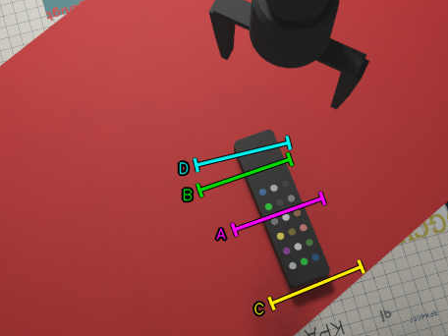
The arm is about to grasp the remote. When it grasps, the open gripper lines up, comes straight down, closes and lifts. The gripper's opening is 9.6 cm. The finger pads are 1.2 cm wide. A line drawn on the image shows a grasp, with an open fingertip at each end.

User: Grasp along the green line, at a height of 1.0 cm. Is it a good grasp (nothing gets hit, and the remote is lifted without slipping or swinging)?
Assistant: Yes.
